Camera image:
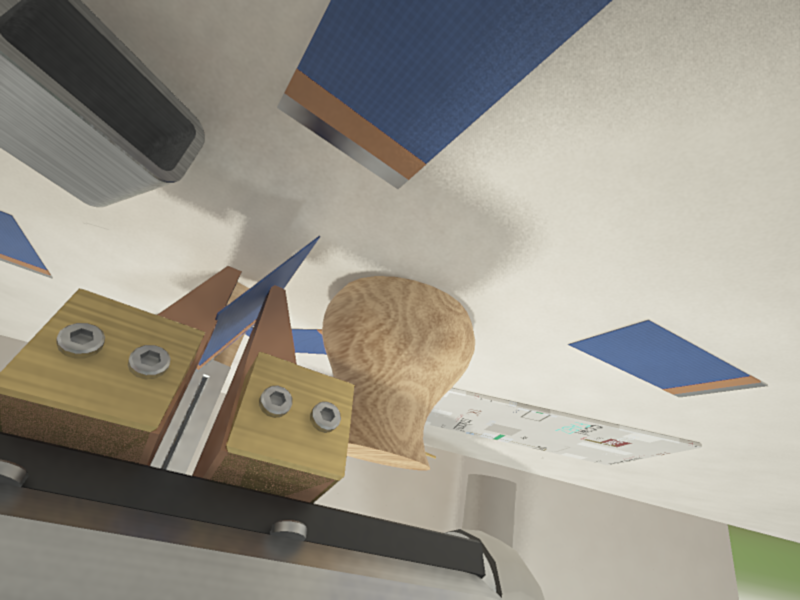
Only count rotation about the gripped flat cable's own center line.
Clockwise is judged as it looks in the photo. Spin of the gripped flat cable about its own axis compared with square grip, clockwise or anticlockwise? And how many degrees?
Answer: 26 degrees clockwise

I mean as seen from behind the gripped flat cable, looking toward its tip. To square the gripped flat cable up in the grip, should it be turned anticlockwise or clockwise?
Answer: anticlockwise
